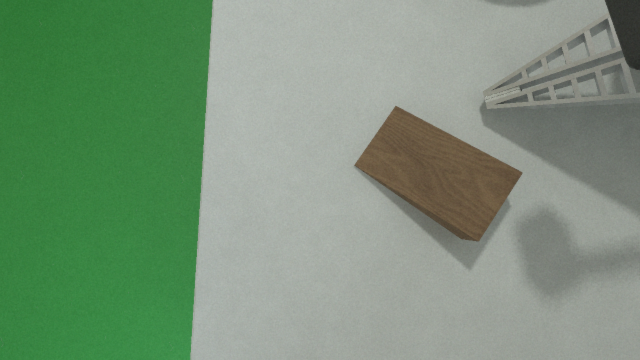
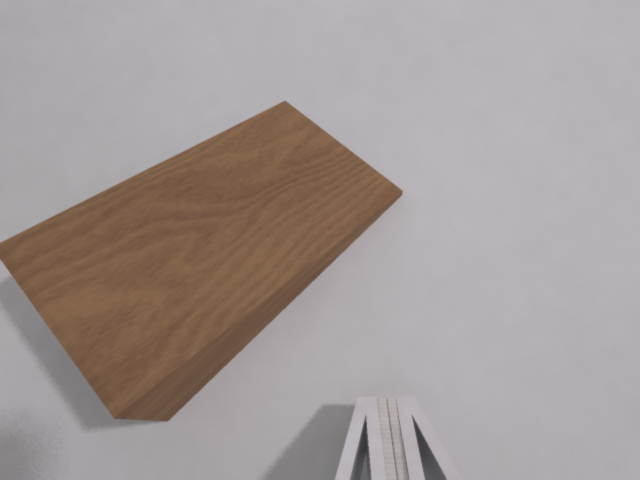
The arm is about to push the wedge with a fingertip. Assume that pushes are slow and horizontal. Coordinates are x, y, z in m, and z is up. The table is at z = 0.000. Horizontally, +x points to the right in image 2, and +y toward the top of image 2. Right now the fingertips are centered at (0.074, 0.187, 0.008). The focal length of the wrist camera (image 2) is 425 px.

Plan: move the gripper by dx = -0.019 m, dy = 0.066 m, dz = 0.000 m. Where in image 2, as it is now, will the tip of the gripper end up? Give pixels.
(313, 194)

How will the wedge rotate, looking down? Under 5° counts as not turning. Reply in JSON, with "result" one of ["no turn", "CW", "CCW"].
{"result": "CCW"}

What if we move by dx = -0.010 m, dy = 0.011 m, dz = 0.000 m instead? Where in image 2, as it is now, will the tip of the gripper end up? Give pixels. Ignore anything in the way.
(347, 371)
